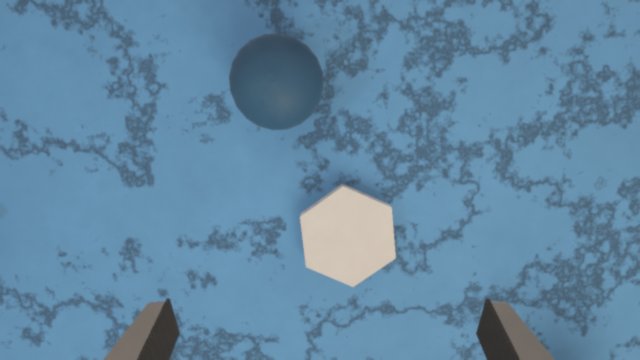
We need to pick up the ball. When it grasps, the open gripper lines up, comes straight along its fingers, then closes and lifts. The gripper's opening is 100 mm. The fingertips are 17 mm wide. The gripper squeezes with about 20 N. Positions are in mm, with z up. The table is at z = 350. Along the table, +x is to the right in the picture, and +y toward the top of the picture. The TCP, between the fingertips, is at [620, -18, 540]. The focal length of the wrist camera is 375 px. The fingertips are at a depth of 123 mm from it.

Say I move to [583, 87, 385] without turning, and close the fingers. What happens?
It's held firmly, and lifts cleanly.

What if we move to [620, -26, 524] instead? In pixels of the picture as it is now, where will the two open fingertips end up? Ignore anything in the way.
[193, 313] and [461, 313]

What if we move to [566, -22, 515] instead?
[66, 290] and [316, 290]

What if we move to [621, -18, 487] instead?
[222, 257] and [436, 257]

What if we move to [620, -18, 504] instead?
[209, 271] and [445, 271]

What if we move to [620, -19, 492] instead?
[217, 262] and [436, 261]
